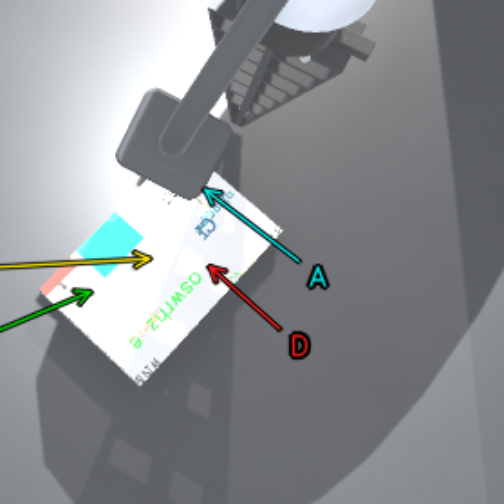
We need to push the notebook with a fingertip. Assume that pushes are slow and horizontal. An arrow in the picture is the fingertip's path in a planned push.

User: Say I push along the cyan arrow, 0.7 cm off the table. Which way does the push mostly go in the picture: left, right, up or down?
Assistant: left

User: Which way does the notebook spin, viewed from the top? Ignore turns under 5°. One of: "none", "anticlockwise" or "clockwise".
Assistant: anticlockwise
